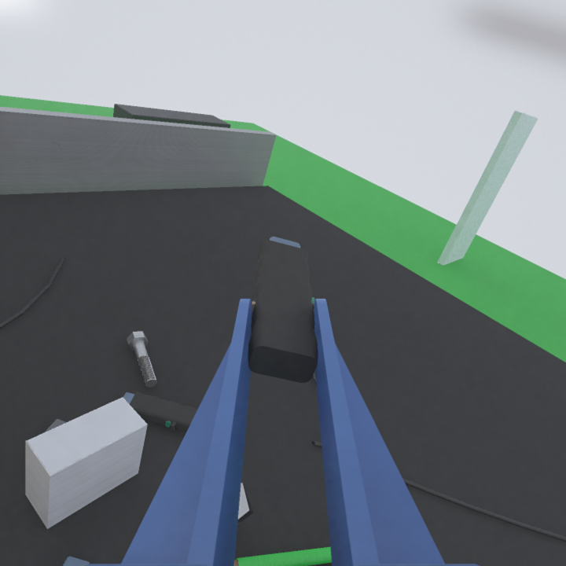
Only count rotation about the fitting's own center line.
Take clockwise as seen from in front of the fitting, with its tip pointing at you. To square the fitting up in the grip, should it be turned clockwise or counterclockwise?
Clockwise
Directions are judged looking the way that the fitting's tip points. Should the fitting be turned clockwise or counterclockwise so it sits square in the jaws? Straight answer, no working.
Counterclockwise
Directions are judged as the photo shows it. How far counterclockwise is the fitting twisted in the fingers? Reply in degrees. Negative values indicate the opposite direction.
-16
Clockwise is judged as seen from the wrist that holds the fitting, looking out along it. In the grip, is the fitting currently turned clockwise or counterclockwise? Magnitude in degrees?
Clockwise, 16°
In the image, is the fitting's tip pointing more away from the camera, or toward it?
Away
